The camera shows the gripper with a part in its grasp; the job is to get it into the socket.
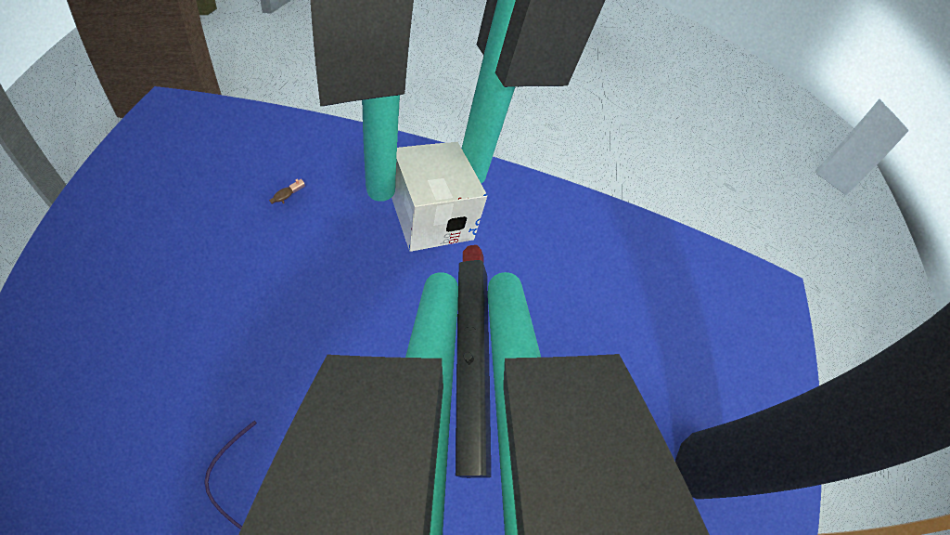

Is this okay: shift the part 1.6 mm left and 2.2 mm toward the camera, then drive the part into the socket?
No. Swing the part's rear end 20 degrees right and 7 degrees away from the camera, pivoting on its tip. Turn it 22 degrees clockwise, as seen from its rear end. Then make that move, and guide it straight in.
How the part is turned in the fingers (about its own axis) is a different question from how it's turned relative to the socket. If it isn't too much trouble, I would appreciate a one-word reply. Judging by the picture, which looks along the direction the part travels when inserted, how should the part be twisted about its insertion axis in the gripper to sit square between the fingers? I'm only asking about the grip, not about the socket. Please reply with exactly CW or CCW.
CW
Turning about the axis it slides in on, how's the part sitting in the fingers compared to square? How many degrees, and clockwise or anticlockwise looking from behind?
11 degrees anticlockwise
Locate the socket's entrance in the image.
(456, 224)
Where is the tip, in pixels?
(473, 248)
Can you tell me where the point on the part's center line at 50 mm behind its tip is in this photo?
(473, 416)
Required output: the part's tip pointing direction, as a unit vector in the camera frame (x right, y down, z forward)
[0.00, -0.83, 0.56]
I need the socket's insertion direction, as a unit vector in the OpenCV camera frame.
[-0.36, -0.80, 0.49]
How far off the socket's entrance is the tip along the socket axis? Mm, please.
9.2 mm
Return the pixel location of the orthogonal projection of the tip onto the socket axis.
(466, 247)
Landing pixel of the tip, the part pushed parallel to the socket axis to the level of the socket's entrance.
(462, 225)
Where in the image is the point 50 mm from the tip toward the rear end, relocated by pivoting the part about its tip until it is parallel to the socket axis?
(544, 404)
